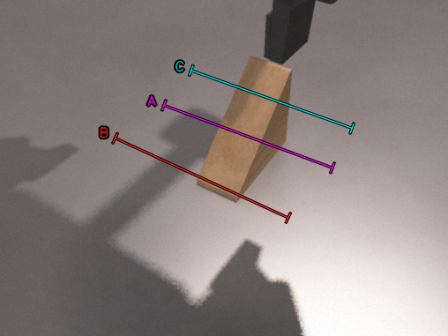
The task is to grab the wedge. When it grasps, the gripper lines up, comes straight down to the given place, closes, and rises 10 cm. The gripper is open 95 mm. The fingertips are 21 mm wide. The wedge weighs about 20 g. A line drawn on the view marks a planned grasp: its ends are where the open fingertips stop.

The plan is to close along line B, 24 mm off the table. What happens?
The fingers miss it, and close on air.
